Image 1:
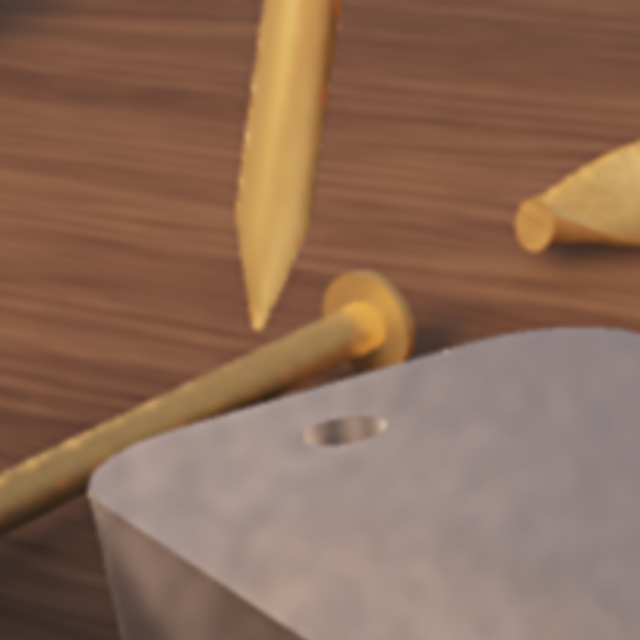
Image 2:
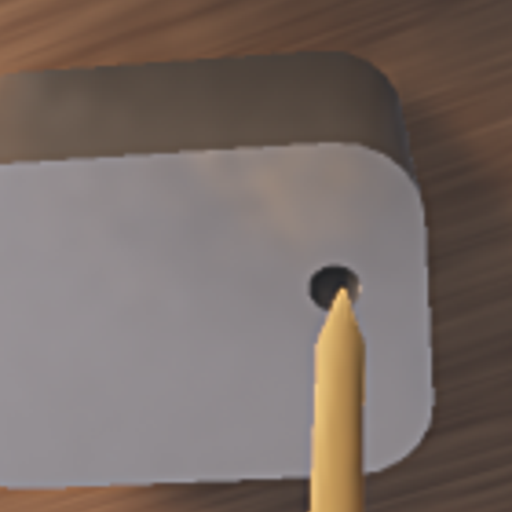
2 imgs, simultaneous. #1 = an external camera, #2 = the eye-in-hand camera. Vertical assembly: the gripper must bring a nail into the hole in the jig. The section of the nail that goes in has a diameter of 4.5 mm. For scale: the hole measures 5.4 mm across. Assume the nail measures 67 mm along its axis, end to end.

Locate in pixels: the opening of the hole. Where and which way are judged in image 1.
(343, 430)
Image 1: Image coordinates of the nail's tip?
(257, 327)
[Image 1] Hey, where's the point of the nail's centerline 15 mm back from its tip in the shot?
(291, 87)
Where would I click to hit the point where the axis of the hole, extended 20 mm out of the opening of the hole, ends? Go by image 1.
(286, 122)
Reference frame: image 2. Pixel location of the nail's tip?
(342, 291)
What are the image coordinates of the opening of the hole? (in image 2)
(334, 288)
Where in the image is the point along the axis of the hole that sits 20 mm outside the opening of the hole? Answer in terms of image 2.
(344, 397)
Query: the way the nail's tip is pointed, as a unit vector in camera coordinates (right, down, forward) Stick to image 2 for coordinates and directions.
[0.13, -0.64, 0.76]
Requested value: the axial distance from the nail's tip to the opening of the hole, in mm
7.8 mm
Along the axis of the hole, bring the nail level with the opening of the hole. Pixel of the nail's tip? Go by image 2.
(339, 253)
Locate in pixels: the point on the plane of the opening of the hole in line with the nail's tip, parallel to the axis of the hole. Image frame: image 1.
(280, 445)
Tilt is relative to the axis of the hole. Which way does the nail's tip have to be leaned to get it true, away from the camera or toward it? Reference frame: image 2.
Away
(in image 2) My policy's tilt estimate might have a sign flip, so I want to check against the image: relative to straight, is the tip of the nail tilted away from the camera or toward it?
The tip is tilted toward the camera.
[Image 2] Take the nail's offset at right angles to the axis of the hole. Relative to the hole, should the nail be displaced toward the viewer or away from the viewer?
Away from the viewer
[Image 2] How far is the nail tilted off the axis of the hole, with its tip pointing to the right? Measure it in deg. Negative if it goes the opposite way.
5
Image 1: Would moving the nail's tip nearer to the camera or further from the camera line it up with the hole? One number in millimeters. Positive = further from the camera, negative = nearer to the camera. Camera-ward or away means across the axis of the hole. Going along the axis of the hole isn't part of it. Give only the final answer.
0.9
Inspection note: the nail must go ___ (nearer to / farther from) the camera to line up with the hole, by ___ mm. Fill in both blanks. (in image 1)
Farther from, 0.9 mm
